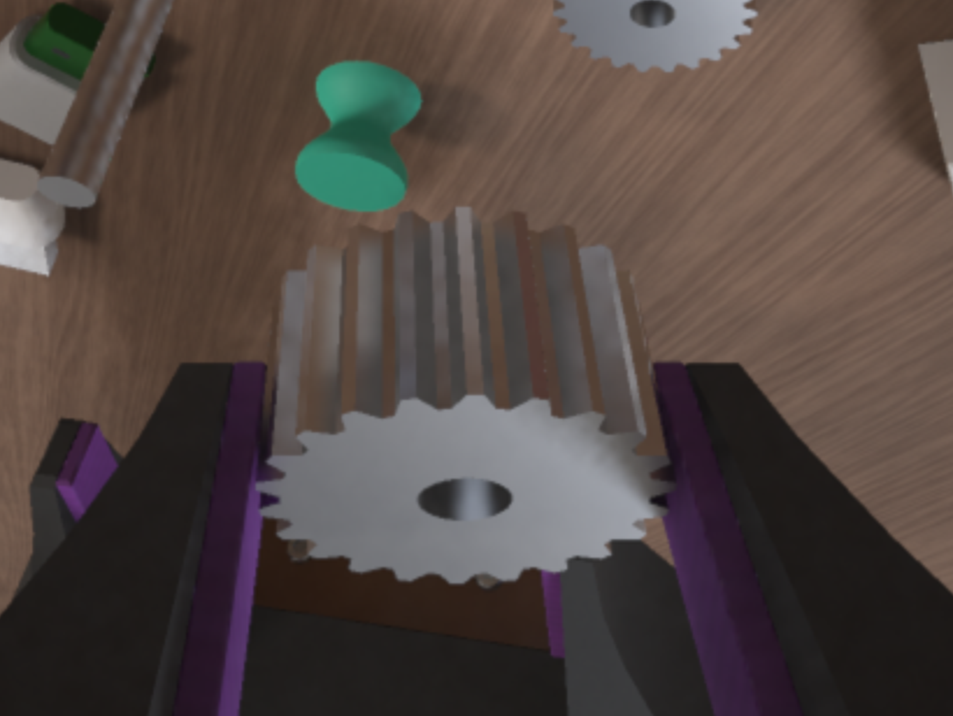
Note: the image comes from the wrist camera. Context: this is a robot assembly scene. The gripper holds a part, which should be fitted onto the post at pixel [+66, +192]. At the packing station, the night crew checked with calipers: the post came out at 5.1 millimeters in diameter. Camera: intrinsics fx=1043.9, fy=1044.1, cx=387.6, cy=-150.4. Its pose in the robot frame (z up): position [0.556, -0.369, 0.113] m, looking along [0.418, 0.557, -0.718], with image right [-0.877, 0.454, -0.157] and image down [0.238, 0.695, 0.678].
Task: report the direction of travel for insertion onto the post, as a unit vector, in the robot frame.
[0.00, 0.00, -1.00]

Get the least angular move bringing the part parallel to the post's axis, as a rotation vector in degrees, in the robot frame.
[-2, 11, 0]

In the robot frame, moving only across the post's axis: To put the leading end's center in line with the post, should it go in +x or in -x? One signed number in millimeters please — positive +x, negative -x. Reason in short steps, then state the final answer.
Move right ≈ -33.5 mm, along [-0.78, 0.63, 0.00]
Move away from the camera ≈ 5.4 mm, along [0.63, 0.78, 0.00]
x: -33.5 × -0.78 + 5.4 × 0.63 = 29.5 mm
Answer: 29.5

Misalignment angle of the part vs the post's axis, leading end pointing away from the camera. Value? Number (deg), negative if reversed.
9
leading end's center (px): (454, 317)
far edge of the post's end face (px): (66, 205)
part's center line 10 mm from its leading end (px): (462, 450)
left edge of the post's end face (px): (36, 184)
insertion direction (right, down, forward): [0.16, -0.68, 0.72]
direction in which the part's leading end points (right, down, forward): [0.00, -0.59, 0.81]
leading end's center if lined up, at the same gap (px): (44, 244)
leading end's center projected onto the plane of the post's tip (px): (461, 261)
